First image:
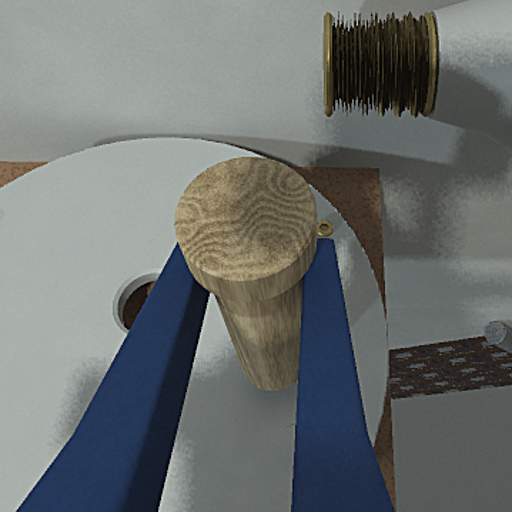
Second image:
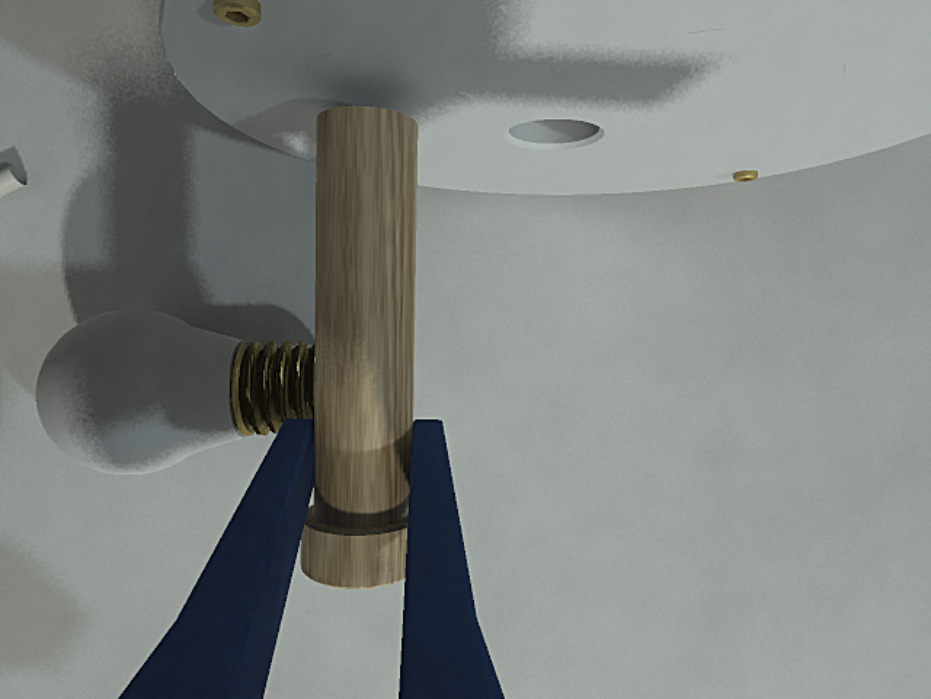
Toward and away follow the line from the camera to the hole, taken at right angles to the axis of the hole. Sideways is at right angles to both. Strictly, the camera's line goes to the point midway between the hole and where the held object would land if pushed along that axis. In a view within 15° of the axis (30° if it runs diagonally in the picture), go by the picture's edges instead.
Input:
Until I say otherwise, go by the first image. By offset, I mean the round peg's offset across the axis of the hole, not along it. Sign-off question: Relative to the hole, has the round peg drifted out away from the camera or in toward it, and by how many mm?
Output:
In toward the camera, 32 mm
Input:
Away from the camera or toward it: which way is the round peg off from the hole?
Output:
toward
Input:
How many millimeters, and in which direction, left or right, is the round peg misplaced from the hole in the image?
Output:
23 mm, right
